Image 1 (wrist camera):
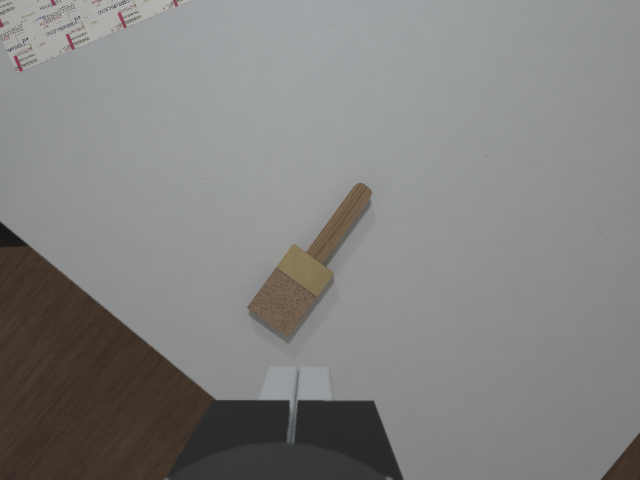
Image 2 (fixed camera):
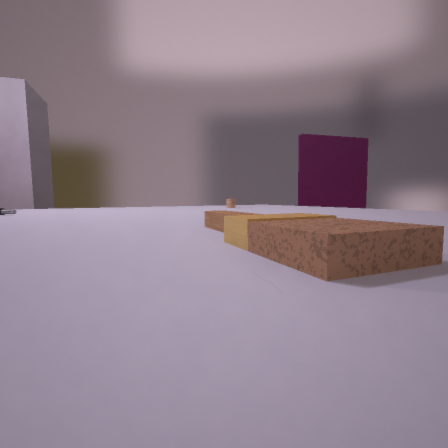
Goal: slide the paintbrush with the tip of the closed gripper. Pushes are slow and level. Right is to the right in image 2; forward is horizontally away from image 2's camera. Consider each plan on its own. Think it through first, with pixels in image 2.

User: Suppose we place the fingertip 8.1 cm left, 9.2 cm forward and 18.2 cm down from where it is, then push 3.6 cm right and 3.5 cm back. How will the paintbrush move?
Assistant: Center of mass: (272, 228)
Path: (185, 218) to (235, 221)
Looking along the push, its line passes 1.5 cm left of the center of mass.
Pushing on the left turns it clockwise.
Answer: It slides, and turns clockwise by about 15° (seen from above).

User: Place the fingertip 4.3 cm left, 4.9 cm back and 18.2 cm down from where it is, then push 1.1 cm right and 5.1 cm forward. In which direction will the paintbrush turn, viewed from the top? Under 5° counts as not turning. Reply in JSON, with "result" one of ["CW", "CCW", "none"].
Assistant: Center of mass: (272, 228)
Path: (261, 260) to (271, 233)
The line of the push goes through the center of mass.
The fingertip meets that side 56° from head-on, so it slides along it, and the force ends up right of the center of mass.
That turns it counterclockwise.
Answer: {"result": "CCW"}

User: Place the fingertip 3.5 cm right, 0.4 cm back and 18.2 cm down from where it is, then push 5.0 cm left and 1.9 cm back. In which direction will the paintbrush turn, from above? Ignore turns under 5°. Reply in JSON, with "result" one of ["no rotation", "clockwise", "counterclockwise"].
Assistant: Center of mass: (272, 228)
Path: (438, 232) to (333, 241)
Looking along the push, its line passes 4.5 cm left of the center of mass.
Pushing on the left turns it clockwise.
Answer: {"result": "clockwise"}

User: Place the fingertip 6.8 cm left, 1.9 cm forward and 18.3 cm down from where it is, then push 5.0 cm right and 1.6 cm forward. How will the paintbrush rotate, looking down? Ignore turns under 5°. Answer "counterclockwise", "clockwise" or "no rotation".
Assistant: Center of mass: (272, 228)
Path: (192, 230) to (287, 226)
Looking along the push, its line passes 1.0 cm left of the center of mass.
Pushing on the left turns it clockwise.
Answer: clockwise

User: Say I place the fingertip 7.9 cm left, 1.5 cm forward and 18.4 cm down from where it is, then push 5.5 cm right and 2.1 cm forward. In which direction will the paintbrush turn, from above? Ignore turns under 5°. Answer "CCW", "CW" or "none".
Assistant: Center of mass: (272, 228)
Path: (167, 233) to (275, 227)
Looking along the push, its line passes 1.3 cm left of the center of mass.
Pushing on the left turns it clockwise.
Answer: CW

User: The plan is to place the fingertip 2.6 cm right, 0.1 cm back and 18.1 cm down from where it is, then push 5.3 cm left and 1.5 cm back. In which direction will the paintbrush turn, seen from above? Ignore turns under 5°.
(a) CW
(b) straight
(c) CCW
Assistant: Center of mass: (272, 228)
Path: (412, 230) to (292, 236)
Looking along the push, its line passes 3.5 cm left of the center of mass.
Pushing on the left turns it clockwise.
Answer: a
